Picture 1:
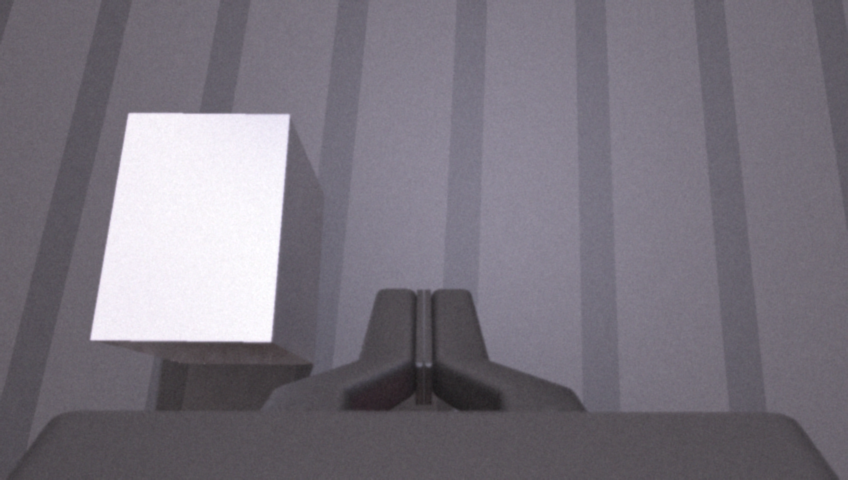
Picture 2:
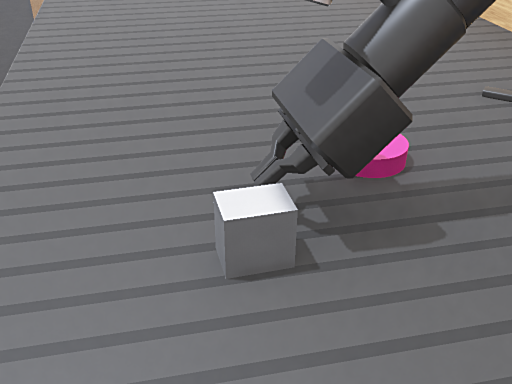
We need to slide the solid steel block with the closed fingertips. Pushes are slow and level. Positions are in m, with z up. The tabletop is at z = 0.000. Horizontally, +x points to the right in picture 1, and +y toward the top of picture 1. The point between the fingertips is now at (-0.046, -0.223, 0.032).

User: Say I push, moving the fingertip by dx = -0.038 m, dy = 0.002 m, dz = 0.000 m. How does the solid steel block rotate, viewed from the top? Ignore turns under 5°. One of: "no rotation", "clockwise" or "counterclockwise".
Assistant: clockwise

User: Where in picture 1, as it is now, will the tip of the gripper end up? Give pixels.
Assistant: (255, 300)

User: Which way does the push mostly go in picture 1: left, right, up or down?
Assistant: left

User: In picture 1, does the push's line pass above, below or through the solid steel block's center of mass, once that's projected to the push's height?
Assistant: Below it

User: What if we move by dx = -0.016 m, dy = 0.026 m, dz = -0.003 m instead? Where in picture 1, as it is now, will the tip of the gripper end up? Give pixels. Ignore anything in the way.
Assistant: (359, 204)

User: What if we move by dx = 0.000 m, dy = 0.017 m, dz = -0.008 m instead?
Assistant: (423, 243)

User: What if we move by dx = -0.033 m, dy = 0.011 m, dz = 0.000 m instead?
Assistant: (278, 261)

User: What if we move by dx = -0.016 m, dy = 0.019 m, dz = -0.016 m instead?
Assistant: (362, 245)
